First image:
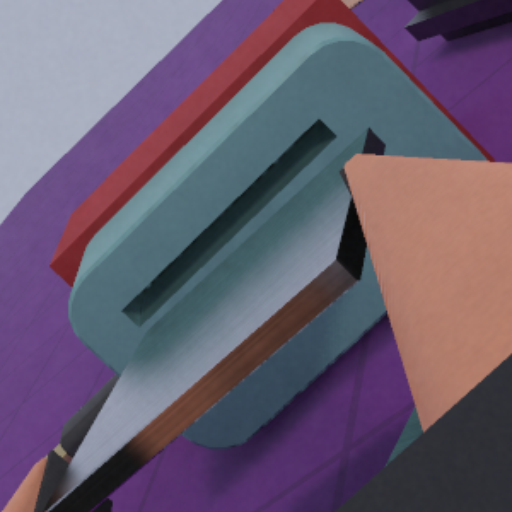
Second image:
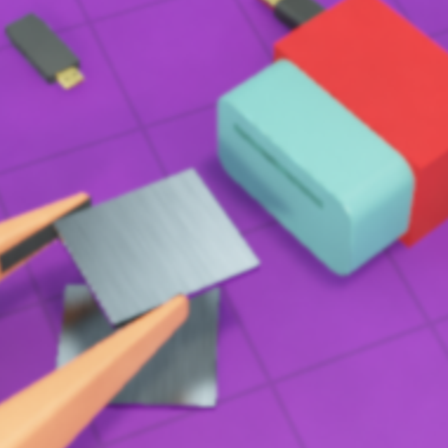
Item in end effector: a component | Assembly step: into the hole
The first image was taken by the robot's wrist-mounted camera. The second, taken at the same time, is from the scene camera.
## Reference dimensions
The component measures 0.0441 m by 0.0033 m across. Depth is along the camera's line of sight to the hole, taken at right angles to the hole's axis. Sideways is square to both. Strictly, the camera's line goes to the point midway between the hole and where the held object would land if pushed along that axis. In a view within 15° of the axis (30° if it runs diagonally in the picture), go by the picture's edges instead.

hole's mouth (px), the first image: [227, 225]
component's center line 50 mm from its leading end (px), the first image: [191, 401]
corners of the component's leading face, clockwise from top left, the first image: [146, 330], [368, 126], [385, 144], [162, 346]
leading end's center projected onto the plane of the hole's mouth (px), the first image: [252, 199]

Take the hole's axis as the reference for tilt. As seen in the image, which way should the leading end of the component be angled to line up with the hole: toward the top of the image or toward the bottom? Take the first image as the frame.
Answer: bottom

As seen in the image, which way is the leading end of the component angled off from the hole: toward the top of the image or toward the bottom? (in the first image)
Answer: top
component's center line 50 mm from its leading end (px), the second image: [85, 273]

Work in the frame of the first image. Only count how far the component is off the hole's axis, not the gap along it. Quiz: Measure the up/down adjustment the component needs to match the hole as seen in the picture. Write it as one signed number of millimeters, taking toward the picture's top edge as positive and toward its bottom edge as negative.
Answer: -4 mm

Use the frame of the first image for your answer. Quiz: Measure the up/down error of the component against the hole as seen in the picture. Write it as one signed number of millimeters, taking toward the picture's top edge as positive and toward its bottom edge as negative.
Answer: +4 mm
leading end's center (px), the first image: [260, 241]
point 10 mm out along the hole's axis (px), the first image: [229, 240]
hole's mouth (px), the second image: [276, 164]
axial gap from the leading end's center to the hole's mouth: 27 mm
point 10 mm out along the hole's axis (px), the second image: [254, 180]
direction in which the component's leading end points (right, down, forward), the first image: [0.20, -0.32, 0.93]
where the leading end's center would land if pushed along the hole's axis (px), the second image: [288, 174]
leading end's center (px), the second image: [225, 218]
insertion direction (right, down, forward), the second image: [0.76, -0.47, 0.45]
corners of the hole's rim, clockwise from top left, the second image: [233, 121], [323, 202], [322, 210], [232, 129]

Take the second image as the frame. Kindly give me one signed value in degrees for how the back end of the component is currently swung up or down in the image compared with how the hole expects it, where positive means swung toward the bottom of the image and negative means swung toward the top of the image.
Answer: -12°

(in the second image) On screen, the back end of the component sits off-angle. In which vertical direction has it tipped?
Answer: Up
